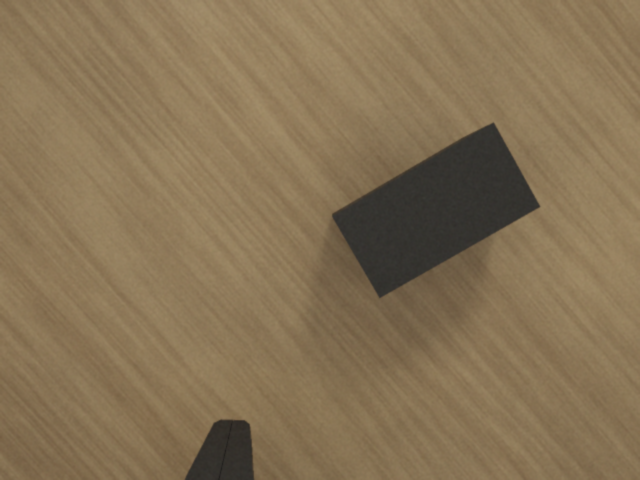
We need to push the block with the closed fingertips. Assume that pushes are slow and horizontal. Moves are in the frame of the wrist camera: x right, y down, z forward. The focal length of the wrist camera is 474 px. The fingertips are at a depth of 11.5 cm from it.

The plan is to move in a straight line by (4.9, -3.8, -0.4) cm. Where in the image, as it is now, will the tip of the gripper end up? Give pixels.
(438, 271)

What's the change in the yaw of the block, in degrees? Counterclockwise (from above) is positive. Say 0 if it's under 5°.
0

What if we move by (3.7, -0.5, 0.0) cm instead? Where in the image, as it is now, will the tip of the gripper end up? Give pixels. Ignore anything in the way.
(387, 404)
